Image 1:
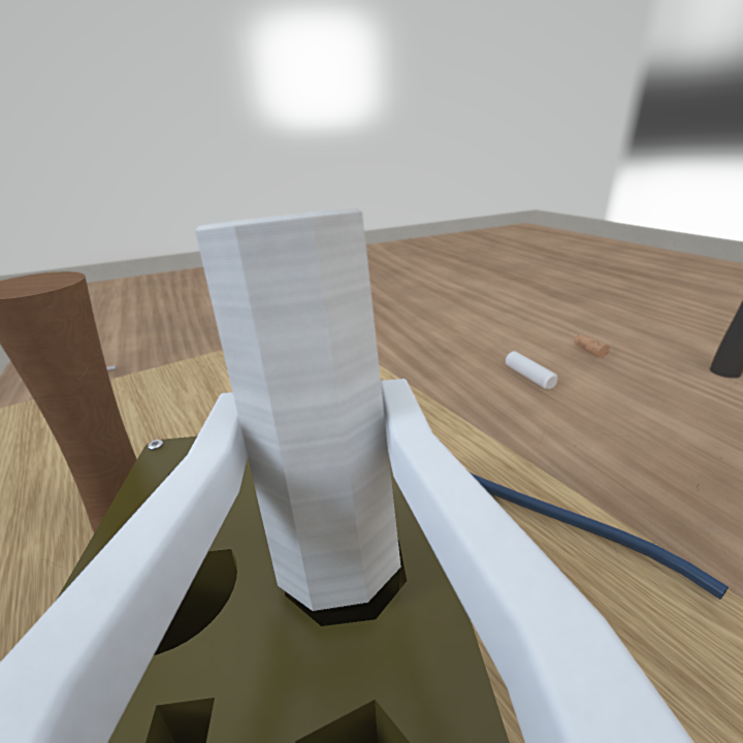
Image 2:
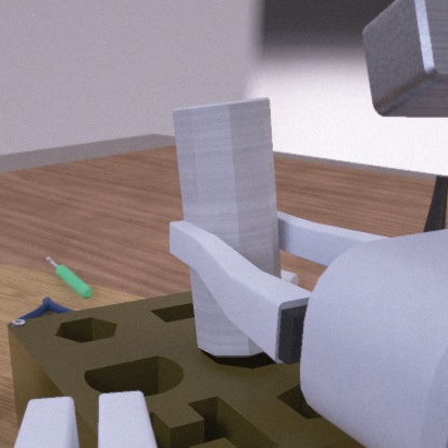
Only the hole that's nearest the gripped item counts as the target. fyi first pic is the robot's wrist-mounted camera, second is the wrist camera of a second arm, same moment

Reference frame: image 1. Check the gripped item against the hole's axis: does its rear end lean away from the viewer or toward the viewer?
Away
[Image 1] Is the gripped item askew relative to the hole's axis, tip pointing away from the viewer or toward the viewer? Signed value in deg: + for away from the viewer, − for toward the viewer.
-9
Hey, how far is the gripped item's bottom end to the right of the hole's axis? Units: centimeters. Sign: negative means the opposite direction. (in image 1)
-0.2
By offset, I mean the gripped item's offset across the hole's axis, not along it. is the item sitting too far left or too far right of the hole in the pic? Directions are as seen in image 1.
too far left
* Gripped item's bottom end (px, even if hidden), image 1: (339, 559)
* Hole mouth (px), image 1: (345, 566)
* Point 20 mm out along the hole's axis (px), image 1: (340, 520)
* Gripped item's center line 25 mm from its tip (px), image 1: (328, 492)
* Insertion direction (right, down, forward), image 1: [0.04, 0.88, 0.47]
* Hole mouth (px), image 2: (244, 349)
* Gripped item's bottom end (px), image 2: (241, 343)
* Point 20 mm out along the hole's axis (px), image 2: (246, 308)
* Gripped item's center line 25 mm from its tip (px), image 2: (237, 289)
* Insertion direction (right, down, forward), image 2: [-0.01, 0.90, 0.44]
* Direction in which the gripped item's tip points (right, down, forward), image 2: [0.11, 0.94, 0.34]
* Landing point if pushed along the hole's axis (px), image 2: (241, 350)
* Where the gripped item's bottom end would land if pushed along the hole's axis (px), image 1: (340, 566)
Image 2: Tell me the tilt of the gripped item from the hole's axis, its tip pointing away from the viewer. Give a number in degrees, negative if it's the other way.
-5
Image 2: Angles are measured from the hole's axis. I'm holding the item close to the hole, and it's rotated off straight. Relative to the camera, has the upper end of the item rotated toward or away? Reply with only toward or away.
away
